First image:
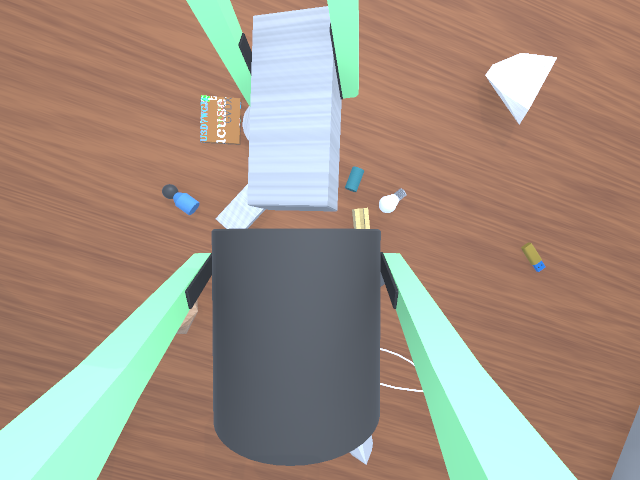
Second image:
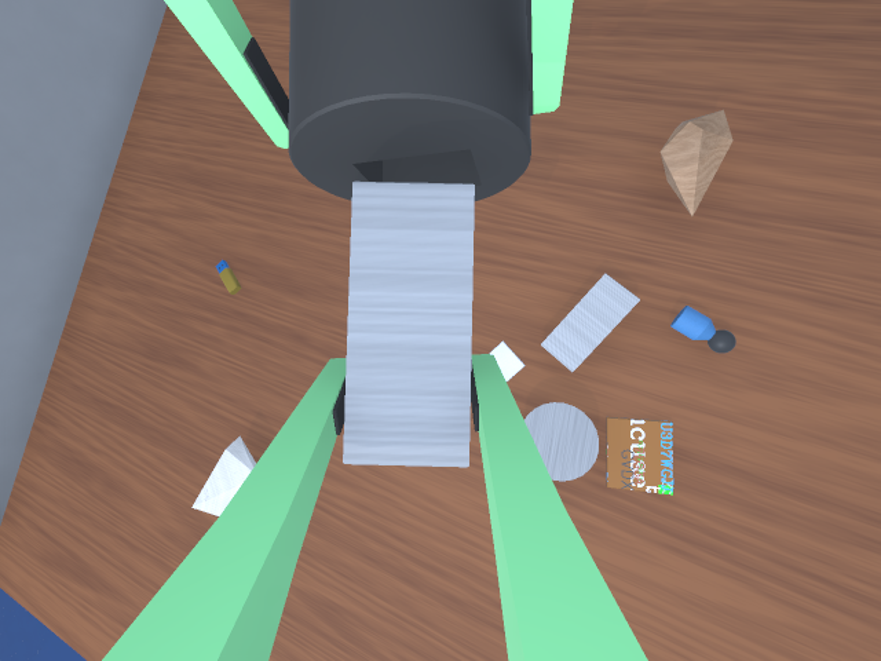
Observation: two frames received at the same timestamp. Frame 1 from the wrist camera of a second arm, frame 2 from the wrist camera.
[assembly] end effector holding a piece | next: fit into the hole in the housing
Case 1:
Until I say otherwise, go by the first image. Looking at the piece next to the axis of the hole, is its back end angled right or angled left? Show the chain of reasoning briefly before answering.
Leading end at x=294, y=208
50 mm back along its center line: x=299, y=90
If it were straight, that would be at x=294, y=89
The difference has a component of 4.4 px right
At about 2.38 px/mm, that's 4.4 / 2.38 = 1.8 mm
Its back end leans asin(1.8 / 50) = 2° that way, so its leading end points left
So: right
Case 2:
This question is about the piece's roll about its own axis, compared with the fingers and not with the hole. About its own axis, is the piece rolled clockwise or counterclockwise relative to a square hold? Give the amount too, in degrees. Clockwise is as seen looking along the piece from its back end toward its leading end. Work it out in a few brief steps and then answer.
Across its leading end, its midline runs from x=260, y=208 to x=331, y=209
Square in the fingers, that would run from x=260, y=208 to x=331, y=209
So it's rolled about 0°
So: 0°
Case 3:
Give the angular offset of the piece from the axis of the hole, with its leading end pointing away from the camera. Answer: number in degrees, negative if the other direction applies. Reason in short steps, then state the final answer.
Leading end at x=294, y=208
50 mm back along its center line: x=299, y=90
If it were straight, that would be at x=294, y=89
The difference has a component of 0.0 px toward the camera
At about 1.12 px/mm, that's 0.0 / 1.12 = 0.0 mm
Its back end leans asin(0.0 / 50) = 0° that way
So: 0
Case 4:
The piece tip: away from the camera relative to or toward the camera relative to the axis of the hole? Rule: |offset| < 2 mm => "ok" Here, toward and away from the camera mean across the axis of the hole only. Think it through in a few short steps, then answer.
The first image: leading end at x=294, y=208, hole at x=295, y=229
The second image: leading end at x=416, y=197, hole at x=421, y=175
Let g be the gap along the axis, d the offset away from the first image's camera, and s the offset to the right in the first image
s ≈ -0.3 mm
In the first image it looks 8.9 mm out along the axis: 1.0 g - 0.01 d = 8.9
In the second image it looks 6.2 mm out along the axis: 0.91 g + 0.38 d + 0.14 s = 6.2
Solving: g = 8.9 mm, d = -4.8 mm
So: toward
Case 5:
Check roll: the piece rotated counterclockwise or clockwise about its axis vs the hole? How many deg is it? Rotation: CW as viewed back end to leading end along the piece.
clockwise, 13°
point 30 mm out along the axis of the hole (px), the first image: x=295, y=161
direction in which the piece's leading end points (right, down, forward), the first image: [-0.04, 1.00, 0.02]
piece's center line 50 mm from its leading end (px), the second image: x=411, y=367
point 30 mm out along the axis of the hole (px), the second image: x=422, y=271
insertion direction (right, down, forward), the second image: [-0.01, -1.00, 0.06]
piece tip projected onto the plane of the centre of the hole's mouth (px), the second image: x=416, y=168
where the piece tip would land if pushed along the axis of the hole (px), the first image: x=294, y=229
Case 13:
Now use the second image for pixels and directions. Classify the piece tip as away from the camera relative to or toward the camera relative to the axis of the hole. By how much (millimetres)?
toward, 4.7 mm
